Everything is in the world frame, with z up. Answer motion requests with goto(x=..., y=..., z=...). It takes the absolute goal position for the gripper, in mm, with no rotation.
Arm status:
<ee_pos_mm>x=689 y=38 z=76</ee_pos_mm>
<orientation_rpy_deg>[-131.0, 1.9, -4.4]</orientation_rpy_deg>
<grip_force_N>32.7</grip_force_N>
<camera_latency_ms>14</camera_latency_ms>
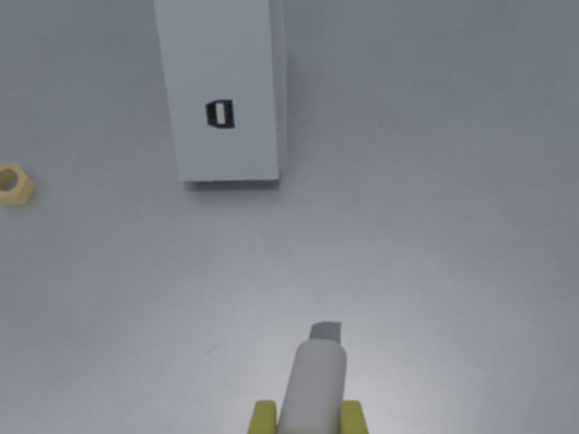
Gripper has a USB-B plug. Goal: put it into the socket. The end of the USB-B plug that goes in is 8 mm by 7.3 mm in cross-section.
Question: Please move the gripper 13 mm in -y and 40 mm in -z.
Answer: goto(x=689, y=25, z=36)
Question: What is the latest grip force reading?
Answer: 32.7 N
